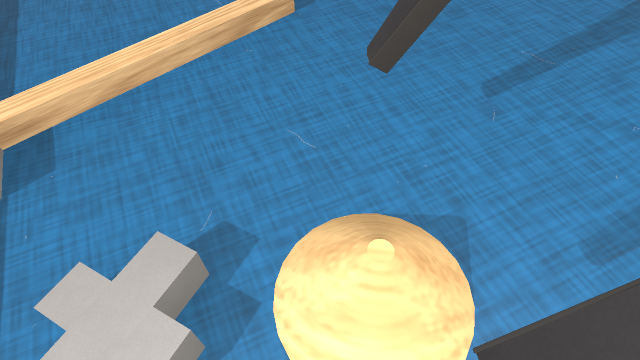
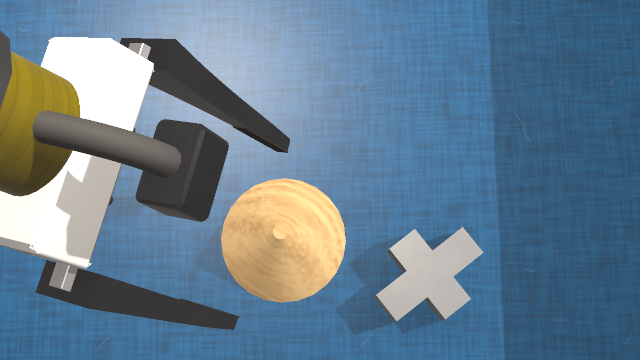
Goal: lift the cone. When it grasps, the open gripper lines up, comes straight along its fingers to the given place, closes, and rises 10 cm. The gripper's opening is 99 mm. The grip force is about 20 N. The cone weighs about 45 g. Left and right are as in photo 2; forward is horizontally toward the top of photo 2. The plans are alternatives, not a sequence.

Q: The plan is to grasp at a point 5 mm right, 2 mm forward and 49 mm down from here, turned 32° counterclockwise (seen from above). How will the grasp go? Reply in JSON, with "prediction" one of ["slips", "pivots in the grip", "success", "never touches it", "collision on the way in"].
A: {"prediction": "slips"}

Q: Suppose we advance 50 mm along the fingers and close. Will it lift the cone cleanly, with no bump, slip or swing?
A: No
